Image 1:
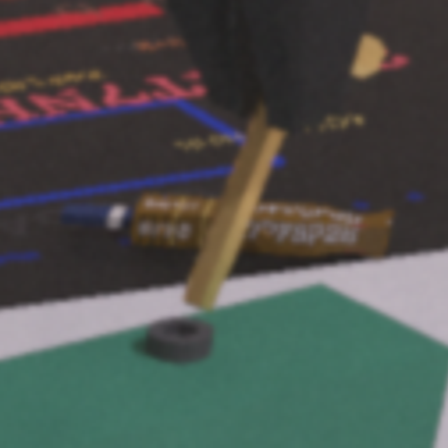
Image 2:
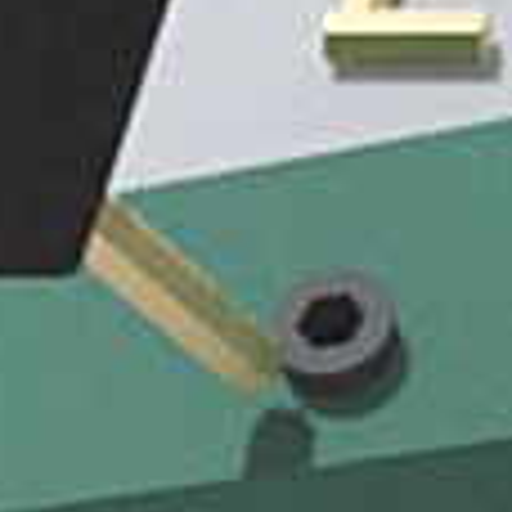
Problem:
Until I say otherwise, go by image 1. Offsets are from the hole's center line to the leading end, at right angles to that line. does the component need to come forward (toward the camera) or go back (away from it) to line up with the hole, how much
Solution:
forward, 5.9 mm
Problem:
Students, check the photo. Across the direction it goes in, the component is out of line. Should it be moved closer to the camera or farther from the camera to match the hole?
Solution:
Closer
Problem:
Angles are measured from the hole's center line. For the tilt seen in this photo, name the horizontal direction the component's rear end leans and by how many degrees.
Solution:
Right, 15.2°
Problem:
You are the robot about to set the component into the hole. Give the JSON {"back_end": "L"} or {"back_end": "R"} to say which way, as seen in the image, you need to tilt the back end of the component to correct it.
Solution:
{"back_end": "L"}
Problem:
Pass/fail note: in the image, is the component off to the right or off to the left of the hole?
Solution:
Off to the right
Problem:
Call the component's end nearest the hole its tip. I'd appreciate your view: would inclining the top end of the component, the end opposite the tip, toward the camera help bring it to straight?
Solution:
Yes
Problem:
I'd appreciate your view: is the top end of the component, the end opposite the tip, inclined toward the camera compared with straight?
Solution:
No
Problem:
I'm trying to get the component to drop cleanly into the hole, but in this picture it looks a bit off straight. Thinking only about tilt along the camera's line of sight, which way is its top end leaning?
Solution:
Away from the camera
